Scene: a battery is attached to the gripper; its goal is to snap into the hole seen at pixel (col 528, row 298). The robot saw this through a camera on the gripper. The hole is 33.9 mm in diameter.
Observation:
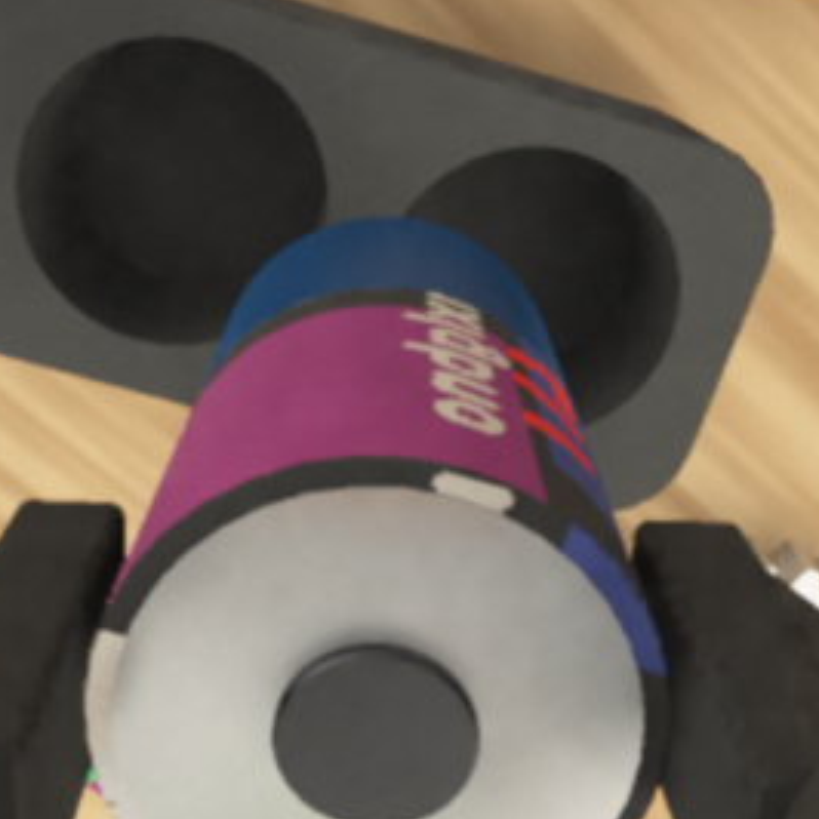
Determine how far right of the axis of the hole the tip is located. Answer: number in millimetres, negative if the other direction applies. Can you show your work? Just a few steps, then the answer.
Tip at [385, 377], hole at [528, 298]
Gap along the axis ≈ 16.6 mm
Pushed straight in, it lands at [382, 330]
Its miss has a component of 149.0 px left
Scale that way ≈ 8.98 px/mm
Offset = 149.0 / 8.98 = 16.6 mm
=> -16.6
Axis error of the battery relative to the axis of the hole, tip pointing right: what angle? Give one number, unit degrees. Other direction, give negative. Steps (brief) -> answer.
Tip at [385, 377]
50 mm back along its center line: [378, 631]
If it were straight, that would be at [399, 631]
The difference has a component of 19.9 px left
At about 15.59 px/mm, that's 19.9 / 15.59 = 1.3 mm
Its tail end leans asin(1.3 / 50) = 1° that way, so its tip points right
=> 1
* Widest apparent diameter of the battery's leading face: 329 px
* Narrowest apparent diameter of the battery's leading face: 309 px
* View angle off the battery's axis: 19 degrees
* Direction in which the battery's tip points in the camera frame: [0.03, -0.33, 0.94]
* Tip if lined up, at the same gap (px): [548, 343]
